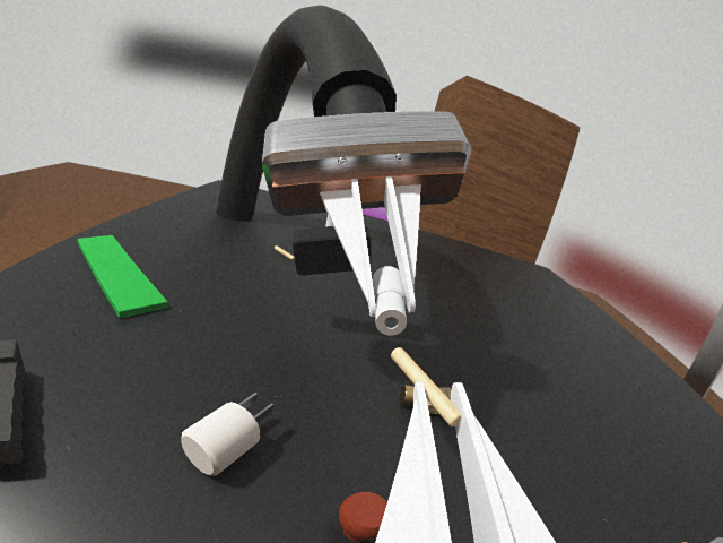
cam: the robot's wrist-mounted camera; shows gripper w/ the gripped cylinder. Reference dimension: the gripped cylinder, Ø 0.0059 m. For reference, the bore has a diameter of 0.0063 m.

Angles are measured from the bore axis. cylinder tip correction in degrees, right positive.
26

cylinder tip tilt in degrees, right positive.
-26

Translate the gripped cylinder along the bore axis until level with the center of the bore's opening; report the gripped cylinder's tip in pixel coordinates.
[393, 321]

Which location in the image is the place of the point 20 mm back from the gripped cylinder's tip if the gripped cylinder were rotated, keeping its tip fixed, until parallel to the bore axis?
[399, 386]

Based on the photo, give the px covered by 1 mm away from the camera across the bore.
1.8

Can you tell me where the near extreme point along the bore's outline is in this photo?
[390, 317]

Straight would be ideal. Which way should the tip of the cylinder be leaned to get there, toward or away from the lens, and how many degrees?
Away from the lens, 4°

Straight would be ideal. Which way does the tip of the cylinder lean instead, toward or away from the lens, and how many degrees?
Toward the lens, 4°

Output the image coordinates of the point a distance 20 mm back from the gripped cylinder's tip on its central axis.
[422, 382]

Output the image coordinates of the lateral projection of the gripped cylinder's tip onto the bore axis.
[393, 354]

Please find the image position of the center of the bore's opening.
[391, 322]

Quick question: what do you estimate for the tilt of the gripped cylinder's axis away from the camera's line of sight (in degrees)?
49

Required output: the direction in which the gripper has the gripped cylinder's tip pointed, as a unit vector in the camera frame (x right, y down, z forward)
[-0.42, -0.40, 0.82]

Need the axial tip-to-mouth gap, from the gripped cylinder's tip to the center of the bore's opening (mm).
23.9

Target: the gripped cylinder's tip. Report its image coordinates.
[396, 352]
